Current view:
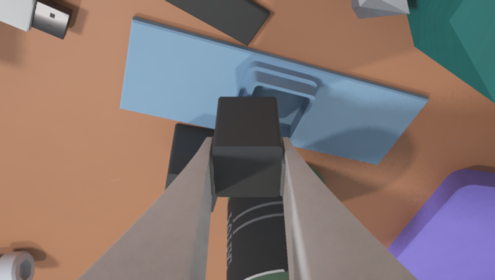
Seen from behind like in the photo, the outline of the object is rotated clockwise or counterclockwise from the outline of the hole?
counterclockwise

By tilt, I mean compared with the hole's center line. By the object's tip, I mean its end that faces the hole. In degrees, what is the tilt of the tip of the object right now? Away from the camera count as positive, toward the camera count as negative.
+7°

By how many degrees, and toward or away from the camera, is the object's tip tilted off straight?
7 degrees, away from the camera.

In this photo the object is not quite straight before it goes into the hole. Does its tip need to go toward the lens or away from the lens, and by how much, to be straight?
Toward the lens, 7°

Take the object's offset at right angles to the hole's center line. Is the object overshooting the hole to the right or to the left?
left
